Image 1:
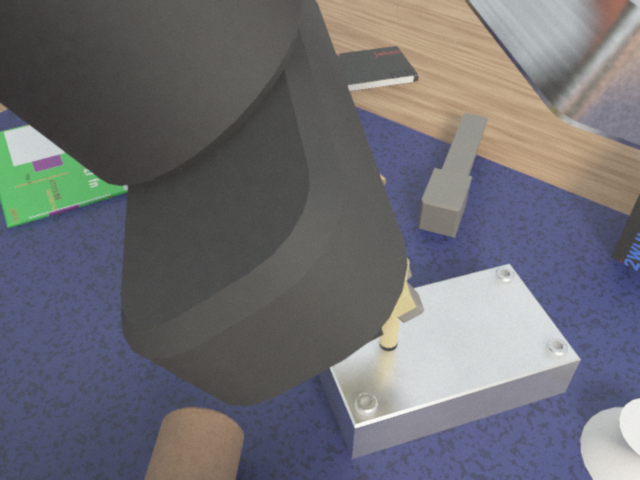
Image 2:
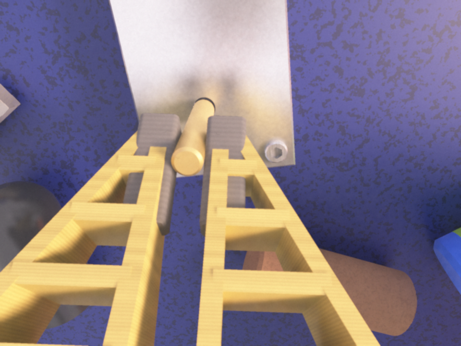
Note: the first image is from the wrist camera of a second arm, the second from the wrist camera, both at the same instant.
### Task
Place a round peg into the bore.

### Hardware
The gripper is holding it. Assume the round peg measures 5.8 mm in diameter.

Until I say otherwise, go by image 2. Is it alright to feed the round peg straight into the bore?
Yes. It's lined up and straight, so guide it straight in.
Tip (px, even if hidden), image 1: (387, 341)
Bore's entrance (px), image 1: (388, 343)
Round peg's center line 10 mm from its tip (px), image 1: (390, 321)
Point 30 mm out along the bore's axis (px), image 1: (396, 279)
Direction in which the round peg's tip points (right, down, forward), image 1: [-0.01, 0.72, 0.70]
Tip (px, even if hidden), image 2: (203, 109)
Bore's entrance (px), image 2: (204, 108)
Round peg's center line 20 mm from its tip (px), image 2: (196, 133)
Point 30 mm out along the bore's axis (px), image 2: (192, 147)
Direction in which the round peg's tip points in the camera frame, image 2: [0.01, -0.42, 0.91]
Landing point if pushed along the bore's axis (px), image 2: (204, 108)
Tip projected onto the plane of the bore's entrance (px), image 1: (387, 343)
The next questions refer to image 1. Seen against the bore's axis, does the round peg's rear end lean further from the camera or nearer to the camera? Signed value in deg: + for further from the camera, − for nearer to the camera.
0
